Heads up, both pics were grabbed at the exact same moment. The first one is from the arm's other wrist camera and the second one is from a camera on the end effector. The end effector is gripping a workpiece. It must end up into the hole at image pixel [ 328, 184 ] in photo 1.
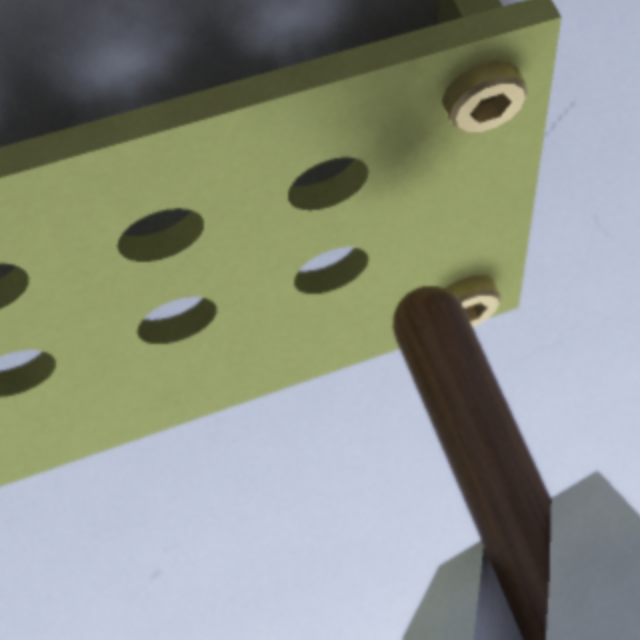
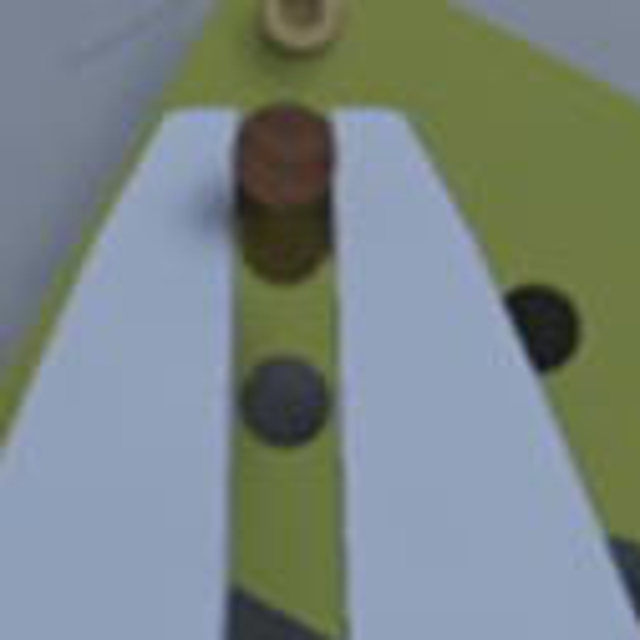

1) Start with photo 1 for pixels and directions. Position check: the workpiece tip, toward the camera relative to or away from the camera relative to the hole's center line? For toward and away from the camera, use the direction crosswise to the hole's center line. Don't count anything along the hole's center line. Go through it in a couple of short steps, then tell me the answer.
Tip at [416, 293], hole at [328, 184]
Gap along the axis ≈ 6.1 mm
Pushed straight in, it lands at [386, 224]
Its miss has a component of 60.3 px away from the camera
Scale that way ≈ 7.17 px/mm
Offset = 60.3 / 7.17 = 8.4 mm
Final answer: Away
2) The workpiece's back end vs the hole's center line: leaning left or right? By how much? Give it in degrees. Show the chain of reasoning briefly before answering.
Tip at [416, 293]
20 mm back along its center line: [528, 547]
If it were straight, that would be at [526, 546]
The difference has a component of 1.6 px right
At about 15.56 px/mm, that's 1.6 / 15.56 = 0.1 mm
Its back end leans asin(0.1 / 20) = 0° that way
Final answer: 0°
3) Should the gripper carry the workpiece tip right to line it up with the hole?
No
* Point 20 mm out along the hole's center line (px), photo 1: [433, 436]
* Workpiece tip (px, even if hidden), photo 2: [283, 250]
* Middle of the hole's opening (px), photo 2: [285, 402]
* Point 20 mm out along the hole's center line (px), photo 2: [286, 375]
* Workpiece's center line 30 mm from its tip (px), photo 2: [284, 159]
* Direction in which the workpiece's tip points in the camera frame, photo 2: [0.00, 0.22, 0.97]
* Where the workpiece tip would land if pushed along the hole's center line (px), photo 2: [283, 263]
